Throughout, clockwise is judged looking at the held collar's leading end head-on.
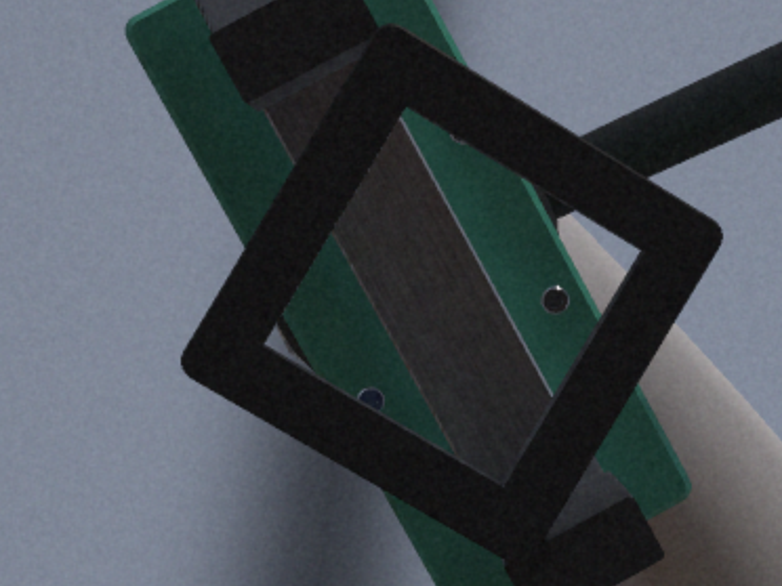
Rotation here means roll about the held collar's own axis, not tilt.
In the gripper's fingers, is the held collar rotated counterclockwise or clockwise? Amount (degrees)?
Counterclockwise, 30°
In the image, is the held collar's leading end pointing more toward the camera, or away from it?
Toward
